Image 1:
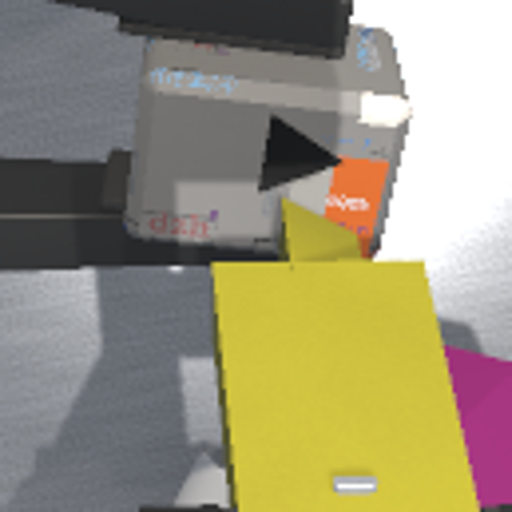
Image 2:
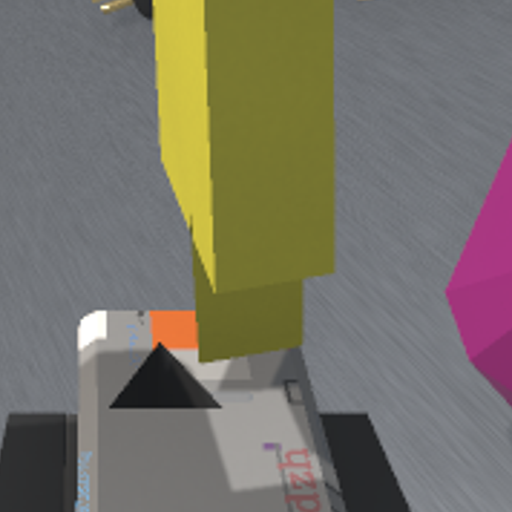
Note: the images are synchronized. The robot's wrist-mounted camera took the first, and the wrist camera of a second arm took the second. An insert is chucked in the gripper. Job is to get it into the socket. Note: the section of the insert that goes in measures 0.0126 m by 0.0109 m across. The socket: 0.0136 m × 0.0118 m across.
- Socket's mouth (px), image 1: (291, 156)
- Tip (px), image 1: (305, 233)
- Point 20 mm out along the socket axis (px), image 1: (298, 237)
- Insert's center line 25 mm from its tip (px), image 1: (320, 328)
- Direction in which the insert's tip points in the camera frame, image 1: [-0.02, -0.44, 0.90]
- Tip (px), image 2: (243, 336)
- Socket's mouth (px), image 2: (163, 384)
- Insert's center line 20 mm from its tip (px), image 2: (238, 199)
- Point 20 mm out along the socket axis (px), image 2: (171, 251)
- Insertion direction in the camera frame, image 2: [0.00, 0.85, 0.53]
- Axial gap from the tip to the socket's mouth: 4.7 mm
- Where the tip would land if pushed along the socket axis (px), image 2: (239, 365)
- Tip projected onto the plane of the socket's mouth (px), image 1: (304, 215)

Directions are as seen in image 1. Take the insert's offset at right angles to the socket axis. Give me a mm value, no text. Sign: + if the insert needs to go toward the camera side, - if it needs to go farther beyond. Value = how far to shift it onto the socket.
10.2

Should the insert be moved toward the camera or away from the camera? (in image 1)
toward the camera

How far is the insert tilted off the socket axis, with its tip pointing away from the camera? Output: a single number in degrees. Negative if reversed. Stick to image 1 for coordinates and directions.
6

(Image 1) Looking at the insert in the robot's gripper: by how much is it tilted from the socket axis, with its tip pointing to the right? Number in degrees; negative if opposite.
-2

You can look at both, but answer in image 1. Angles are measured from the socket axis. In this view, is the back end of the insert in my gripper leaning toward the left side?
No

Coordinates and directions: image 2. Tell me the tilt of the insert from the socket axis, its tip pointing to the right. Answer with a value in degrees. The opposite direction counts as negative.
6

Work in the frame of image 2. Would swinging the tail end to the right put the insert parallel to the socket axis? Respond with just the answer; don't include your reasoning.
Yes
